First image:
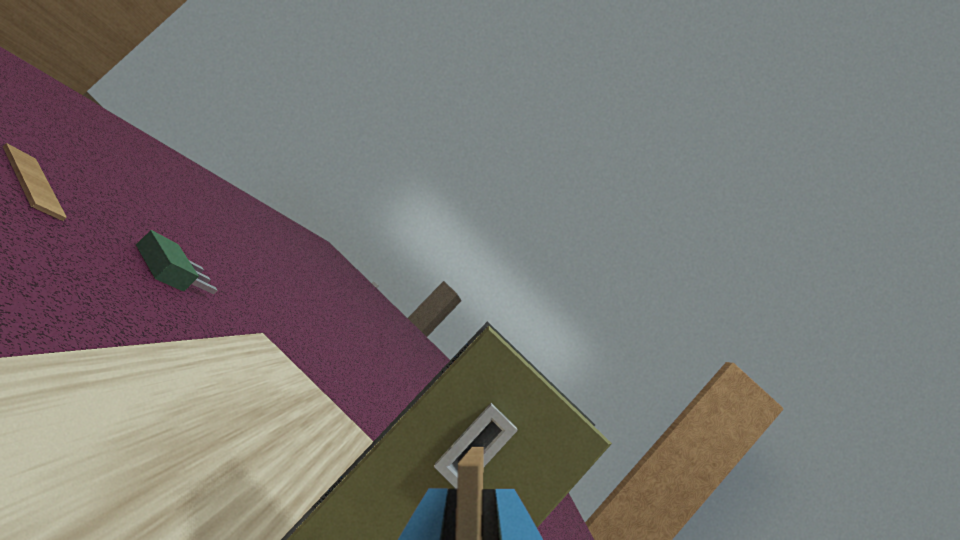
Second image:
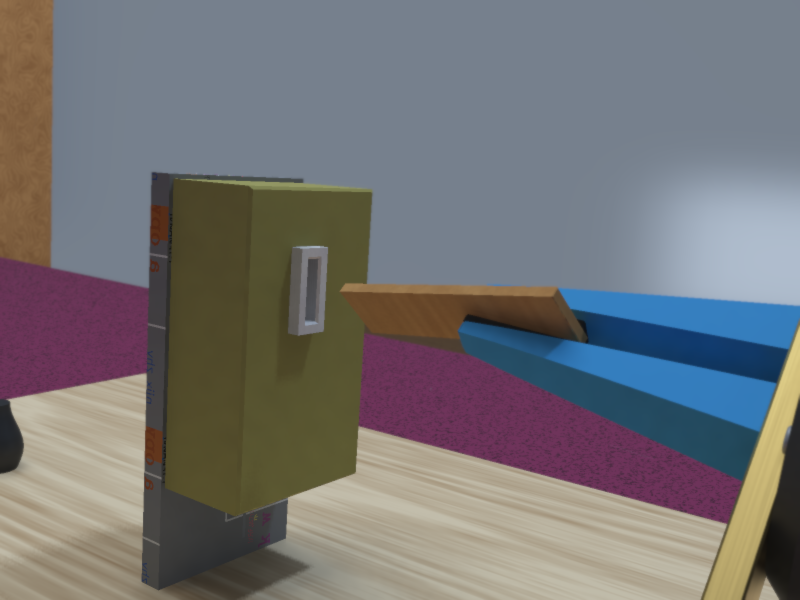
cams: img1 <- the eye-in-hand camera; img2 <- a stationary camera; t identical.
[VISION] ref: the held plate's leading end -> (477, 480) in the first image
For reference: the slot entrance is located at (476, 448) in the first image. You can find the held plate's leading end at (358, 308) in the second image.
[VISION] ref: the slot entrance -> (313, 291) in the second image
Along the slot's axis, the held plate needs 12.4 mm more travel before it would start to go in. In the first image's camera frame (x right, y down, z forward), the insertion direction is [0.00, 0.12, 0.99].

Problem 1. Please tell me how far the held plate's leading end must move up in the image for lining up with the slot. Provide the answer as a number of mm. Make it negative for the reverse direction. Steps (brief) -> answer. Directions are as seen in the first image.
Leading end at (477, 480), slot at (476, 448)
Gap along the axis ≈ 12.4 mm
Pushed straight in, it lands at (477, 466)
Its miss has a component of 17.9 px down in the image
Scale that way ≈ 3.87 px/mm
Offset = 17.9 / 3.87 = 4.6 mm
=> 4.6
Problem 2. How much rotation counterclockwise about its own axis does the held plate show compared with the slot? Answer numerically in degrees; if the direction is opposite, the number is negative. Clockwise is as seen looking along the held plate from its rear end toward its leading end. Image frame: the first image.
43
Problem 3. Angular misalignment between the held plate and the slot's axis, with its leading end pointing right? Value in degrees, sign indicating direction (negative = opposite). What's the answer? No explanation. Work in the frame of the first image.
1
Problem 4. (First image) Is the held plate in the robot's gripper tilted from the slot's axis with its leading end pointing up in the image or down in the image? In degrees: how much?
11° down
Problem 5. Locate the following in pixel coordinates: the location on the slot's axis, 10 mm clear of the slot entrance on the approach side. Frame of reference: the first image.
(475, 458)
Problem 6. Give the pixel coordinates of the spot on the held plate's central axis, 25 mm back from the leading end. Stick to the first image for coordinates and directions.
(475, 492)
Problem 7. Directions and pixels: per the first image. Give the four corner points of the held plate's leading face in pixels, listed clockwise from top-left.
(472, 446), (483, 446), (482, 515), (471, 515)
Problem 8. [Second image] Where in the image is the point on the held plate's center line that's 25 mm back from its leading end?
(430, 311)
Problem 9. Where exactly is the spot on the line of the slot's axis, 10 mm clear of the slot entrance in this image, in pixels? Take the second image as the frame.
(342, 296)
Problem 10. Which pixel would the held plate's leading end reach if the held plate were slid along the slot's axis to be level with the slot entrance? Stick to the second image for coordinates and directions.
(321, 301)
